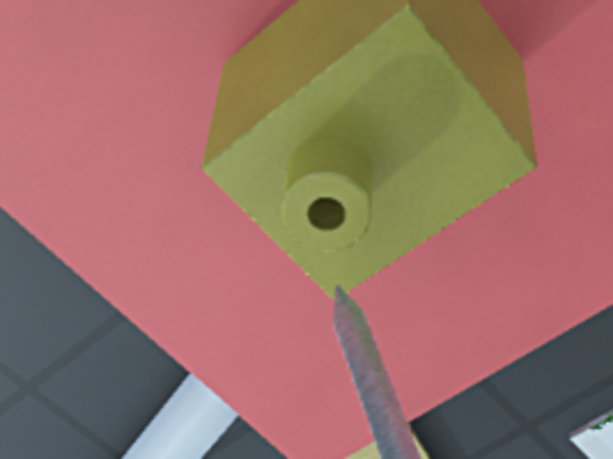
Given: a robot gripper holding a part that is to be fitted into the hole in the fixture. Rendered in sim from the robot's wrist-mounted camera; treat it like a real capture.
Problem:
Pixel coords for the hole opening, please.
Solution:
(326, 214)
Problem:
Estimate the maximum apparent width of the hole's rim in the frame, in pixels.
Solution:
39 px
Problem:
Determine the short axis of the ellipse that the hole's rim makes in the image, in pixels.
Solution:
34 px
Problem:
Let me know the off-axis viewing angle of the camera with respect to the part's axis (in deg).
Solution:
42°
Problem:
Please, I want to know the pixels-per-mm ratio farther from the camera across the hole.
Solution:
6.3
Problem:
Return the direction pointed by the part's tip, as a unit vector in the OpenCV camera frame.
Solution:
[-0.22, -0.75, 0.62]
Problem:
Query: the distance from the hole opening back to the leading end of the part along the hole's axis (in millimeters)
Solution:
8 mm
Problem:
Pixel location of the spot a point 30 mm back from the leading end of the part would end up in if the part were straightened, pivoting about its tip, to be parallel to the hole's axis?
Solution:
(327, 433)
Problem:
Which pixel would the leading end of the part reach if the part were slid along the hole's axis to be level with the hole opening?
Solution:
(339, 253)
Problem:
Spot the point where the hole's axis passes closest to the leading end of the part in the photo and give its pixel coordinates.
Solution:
(323, 247)
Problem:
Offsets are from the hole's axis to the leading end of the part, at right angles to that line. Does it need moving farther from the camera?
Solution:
No.
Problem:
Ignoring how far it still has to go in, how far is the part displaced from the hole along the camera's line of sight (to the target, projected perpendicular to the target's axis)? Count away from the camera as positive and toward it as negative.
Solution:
+6 mm
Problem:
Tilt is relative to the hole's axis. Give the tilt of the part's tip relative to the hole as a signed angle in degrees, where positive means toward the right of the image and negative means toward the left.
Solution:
-16°
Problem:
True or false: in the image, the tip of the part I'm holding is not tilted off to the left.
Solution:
False
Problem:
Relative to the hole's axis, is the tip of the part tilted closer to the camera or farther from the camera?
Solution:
Closer
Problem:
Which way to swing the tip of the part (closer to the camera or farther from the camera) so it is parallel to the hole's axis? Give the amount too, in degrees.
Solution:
Farther, 3°
